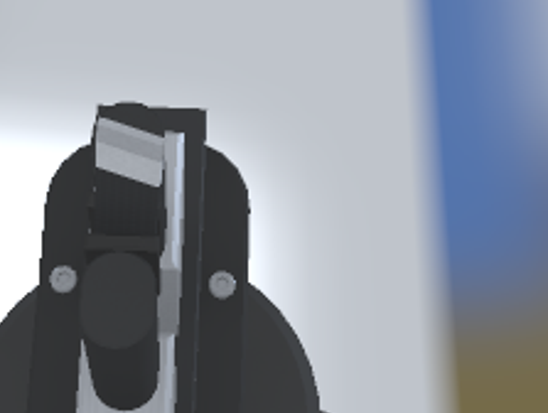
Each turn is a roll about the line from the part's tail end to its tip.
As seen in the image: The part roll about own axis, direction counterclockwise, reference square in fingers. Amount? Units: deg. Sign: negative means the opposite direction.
-17.9
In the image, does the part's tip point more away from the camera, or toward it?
toward
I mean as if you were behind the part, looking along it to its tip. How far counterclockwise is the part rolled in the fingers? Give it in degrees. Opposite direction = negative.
17.9
